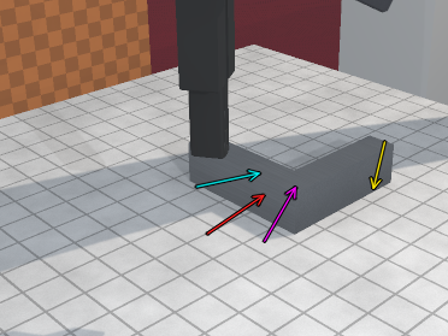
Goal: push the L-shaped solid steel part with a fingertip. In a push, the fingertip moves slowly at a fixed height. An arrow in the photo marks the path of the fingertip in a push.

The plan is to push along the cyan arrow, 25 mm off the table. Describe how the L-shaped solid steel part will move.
It slides along with almost no turn.
